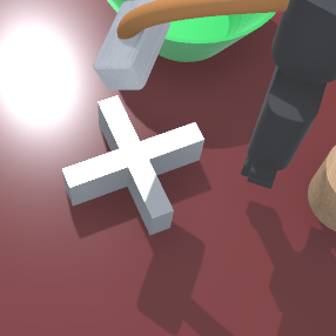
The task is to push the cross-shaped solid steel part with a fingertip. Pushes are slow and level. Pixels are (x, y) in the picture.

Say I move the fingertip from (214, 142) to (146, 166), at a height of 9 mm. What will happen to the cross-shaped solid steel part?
It slides along with almost no turn.
